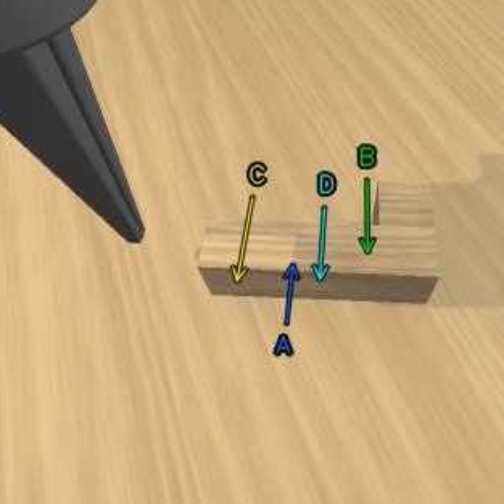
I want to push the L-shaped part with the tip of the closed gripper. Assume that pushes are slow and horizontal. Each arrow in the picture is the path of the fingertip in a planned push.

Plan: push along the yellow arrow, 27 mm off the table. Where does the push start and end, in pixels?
From (252, 196) to (237, 280)

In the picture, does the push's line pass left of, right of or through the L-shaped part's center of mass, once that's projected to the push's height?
Left of it

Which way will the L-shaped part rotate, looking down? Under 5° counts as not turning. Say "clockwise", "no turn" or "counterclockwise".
counterclockwise
